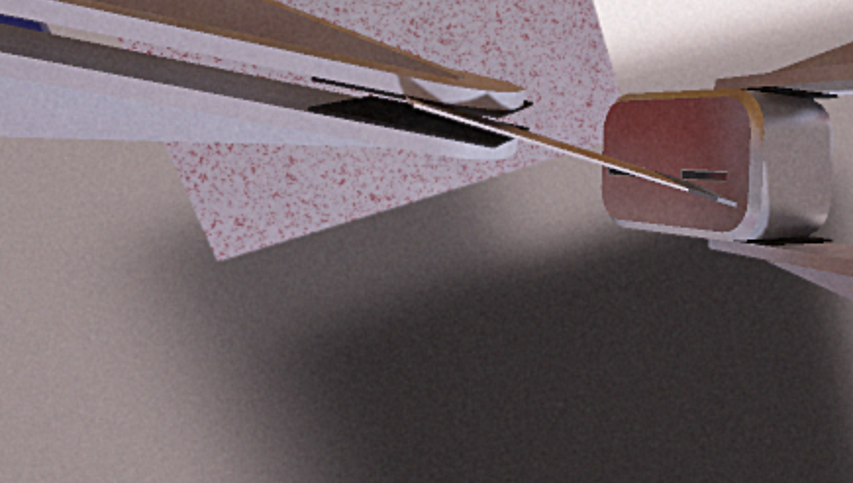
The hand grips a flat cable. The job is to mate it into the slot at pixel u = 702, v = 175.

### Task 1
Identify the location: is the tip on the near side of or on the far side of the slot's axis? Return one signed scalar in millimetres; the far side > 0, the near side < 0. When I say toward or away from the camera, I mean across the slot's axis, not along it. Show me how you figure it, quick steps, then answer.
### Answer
Tip at (718, 195), slot at (702, 175)
Gap along the axis ≈ 5.7 mm
Pushed straight in, it lands at (741, 195)
Its miss has a component of 39.1 px to the near side
Scale that way ≈ 3.85 px/mm
Offset = 39.1 / 3.85 = 10.2 mm
So: -10.2

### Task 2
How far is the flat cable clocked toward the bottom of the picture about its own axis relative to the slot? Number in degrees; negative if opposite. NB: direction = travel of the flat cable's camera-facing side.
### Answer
14

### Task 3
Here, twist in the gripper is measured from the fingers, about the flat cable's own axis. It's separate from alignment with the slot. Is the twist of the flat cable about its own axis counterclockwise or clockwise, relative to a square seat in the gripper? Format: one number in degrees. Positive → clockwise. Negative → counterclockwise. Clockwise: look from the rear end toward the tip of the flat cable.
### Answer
-1

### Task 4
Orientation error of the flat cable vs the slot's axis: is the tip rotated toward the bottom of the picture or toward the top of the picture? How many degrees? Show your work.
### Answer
Tip at (718, 195)
30 mm back along its center line: (558, 145)
If it were straight, that would be at (564, 196)
The difference has a component of 50.9 px toward the top of the picture
At about 6.97 px/mm, that's 50.9 / 6.97 = 7.3 mm
Its rear end leans asin(7.3 / 30) = 14° that way, so its tip points toward the bottom of the picture
So: Down, 14 degrees

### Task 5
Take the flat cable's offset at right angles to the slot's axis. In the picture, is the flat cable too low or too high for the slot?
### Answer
It's too low in the picture.

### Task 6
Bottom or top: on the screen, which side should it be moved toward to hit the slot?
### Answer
top

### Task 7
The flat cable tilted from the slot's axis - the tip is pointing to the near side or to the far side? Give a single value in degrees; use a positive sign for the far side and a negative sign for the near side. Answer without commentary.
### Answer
-7

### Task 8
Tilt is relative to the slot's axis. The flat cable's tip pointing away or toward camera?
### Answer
toward

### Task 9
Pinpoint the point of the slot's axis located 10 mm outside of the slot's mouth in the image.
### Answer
(660, 174)

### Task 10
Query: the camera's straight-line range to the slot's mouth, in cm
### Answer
14.5 cm

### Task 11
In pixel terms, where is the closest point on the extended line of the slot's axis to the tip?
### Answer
(679, 175)

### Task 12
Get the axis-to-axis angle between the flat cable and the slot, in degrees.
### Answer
16 degrees
